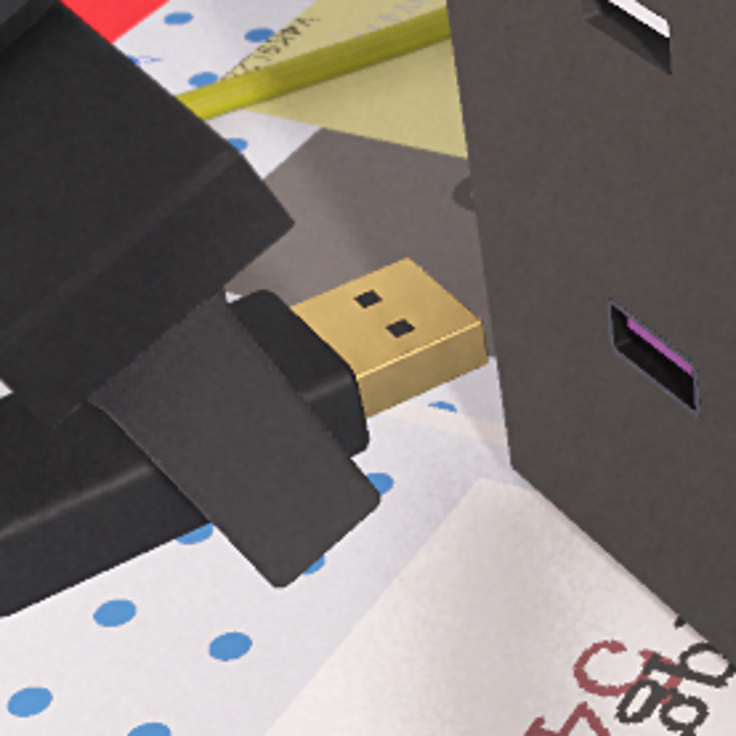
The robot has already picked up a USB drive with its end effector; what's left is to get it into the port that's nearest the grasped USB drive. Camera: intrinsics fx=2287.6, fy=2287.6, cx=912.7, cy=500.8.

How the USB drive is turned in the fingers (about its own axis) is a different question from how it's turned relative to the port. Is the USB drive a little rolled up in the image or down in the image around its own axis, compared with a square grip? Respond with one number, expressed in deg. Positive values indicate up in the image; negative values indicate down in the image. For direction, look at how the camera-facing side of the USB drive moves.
0
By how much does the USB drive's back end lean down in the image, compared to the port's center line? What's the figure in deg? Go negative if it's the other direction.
1
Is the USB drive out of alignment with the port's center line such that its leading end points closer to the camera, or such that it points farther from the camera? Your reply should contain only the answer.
Closer
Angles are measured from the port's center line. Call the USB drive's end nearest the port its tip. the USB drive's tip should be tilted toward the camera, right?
no
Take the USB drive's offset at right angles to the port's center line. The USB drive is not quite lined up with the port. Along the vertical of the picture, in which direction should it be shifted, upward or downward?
Downward
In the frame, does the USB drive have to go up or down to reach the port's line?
It has to go down in the frame.
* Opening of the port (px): (653, 356)
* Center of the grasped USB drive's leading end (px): (449, 309)
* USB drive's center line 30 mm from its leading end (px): (108, 459)
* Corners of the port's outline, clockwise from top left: (610, 302), (693, 366), (696, 411), (614, 347)
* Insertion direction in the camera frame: [0.76, -0.41, 0.50]
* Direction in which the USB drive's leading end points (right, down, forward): [0.78, -0.42, 0.47]
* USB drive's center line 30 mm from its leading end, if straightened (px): (109, 454)
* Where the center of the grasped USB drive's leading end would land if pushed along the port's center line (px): (603, 243)
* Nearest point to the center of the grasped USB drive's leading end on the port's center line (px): (502, 426)
